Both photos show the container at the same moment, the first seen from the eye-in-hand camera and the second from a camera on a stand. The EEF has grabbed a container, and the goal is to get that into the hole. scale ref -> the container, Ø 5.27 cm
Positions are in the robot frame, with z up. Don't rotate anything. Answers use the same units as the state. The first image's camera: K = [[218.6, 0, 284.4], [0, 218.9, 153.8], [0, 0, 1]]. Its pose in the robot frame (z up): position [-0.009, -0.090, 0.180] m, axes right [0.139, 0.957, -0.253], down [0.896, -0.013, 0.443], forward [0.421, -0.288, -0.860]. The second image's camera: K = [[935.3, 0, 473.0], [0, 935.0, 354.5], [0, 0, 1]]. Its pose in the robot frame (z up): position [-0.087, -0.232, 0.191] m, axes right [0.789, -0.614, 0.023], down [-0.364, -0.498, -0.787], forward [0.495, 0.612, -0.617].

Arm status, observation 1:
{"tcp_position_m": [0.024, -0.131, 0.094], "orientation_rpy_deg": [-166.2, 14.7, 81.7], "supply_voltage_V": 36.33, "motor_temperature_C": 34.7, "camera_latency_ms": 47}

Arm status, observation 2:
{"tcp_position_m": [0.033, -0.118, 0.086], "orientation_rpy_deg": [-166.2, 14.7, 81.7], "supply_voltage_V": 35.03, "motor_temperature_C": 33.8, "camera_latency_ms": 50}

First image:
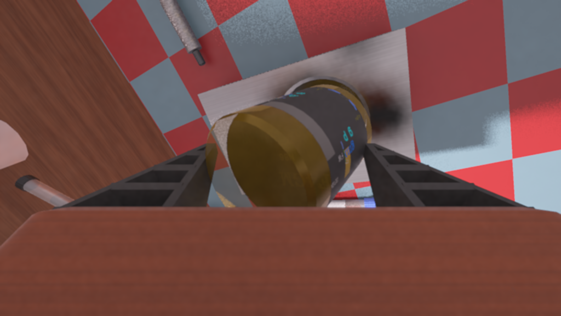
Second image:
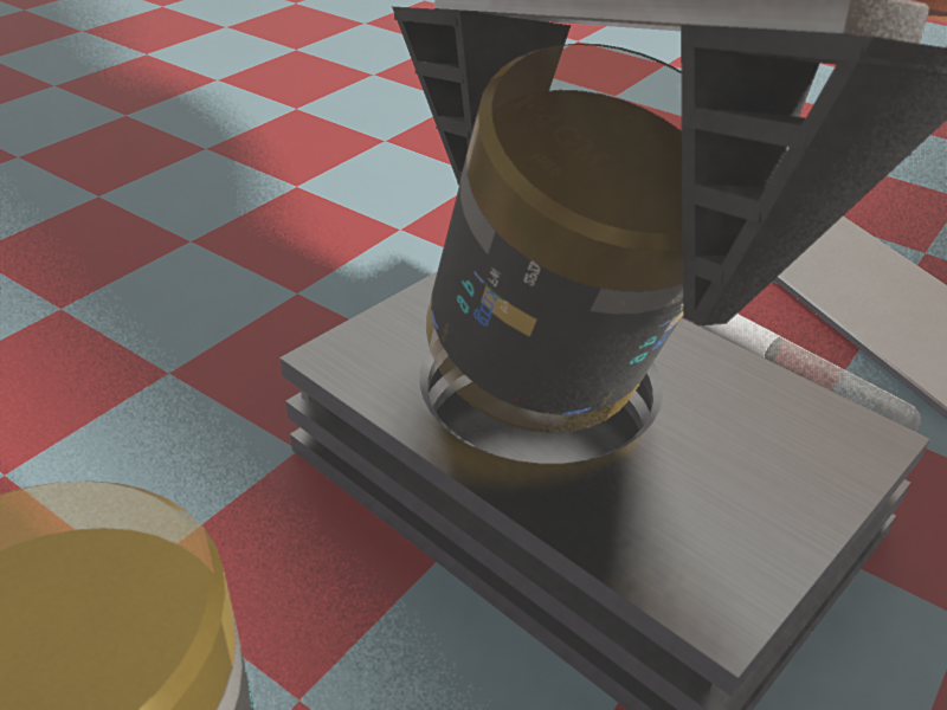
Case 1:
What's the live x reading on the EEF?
0.033

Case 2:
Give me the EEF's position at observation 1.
[0.024, -0.131, 0.094]

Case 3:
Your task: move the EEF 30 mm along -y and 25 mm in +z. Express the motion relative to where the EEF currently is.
[0.000, -0.030, 0.025]

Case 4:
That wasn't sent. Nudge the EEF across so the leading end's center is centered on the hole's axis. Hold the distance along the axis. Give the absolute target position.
[0.032, -0.122, 0.086]
